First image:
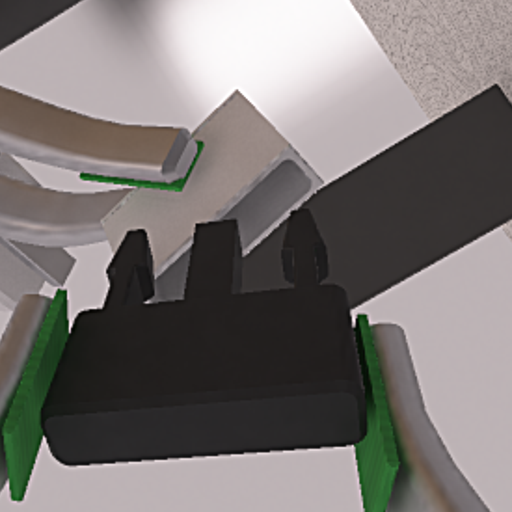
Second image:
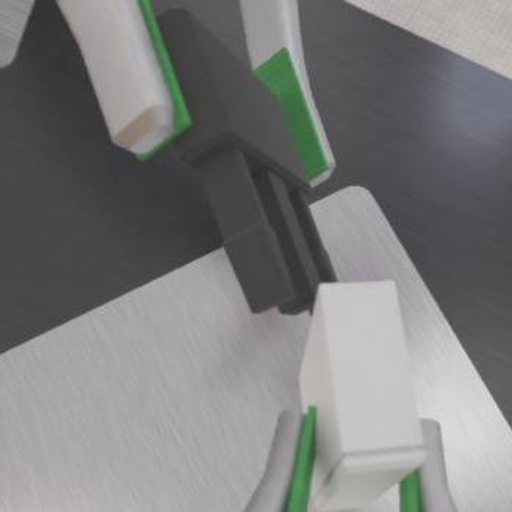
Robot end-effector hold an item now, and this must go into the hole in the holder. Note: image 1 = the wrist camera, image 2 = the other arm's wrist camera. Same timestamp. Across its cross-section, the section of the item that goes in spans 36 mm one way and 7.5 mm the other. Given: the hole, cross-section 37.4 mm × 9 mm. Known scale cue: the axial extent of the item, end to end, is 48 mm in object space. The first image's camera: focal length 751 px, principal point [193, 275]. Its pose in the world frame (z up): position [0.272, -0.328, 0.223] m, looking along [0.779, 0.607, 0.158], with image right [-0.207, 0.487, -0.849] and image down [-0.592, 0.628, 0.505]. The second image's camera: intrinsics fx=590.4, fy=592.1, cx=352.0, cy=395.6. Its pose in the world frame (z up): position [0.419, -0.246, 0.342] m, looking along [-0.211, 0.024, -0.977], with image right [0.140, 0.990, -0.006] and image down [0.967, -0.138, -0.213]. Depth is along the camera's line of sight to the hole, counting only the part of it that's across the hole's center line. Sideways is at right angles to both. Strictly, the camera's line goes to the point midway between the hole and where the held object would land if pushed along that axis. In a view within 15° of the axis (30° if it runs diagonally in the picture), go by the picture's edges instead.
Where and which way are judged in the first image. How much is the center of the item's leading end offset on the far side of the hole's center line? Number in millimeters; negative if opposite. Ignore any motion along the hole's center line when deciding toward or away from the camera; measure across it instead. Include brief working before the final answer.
The first image: leading end at [219, 238], hole at [227, 239]
The second image: leading end at [304, 308], hole at [338, 335]
Let g be the gap along the axis, d the offset away from the first image's camera, and s the offset to the right in the first image
s ≈ -1.0 mm
In the first image it looks -0.9 mm out along the axis: 0.6 g + 0.8 d = -0.9
In the second image it looks 5.9 mm out along the axis: 0.92 g + 0.01 d - 0.4 s = 5.9
Solving: g = 6.0 mm, d = -5.7 mm
Answer: -5.7
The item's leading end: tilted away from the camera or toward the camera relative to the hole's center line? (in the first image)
Away
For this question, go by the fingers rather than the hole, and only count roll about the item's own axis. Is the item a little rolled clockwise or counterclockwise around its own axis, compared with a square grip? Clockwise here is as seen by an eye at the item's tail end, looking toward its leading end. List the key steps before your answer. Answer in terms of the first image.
Across its leading end, its midline runs from [130, 249] to [312, 227]
Square in the fingers, that would run from [128, 230] to [312, 246]
So it's rolled about 13° counterclockwise
Answer: Counterclockwise
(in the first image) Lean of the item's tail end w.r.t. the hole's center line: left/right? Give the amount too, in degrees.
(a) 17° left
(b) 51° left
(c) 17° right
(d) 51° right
a
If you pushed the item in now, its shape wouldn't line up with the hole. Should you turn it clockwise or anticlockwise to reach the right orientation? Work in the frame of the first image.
Turn it anticlockwise.
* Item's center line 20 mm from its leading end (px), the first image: [213, 301]
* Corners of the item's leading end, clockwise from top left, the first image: [125, 230], [310, 207], [314, 246], [135, 266]
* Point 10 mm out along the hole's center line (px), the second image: [331, 287]
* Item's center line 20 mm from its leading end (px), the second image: [267, 209]
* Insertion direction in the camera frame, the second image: [0.14, 0.94, -0.30]
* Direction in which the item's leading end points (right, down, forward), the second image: [0.36, 0.93, 0.00]
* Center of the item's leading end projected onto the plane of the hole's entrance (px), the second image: [308, 337]
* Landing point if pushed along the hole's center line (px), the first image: [209, 221]
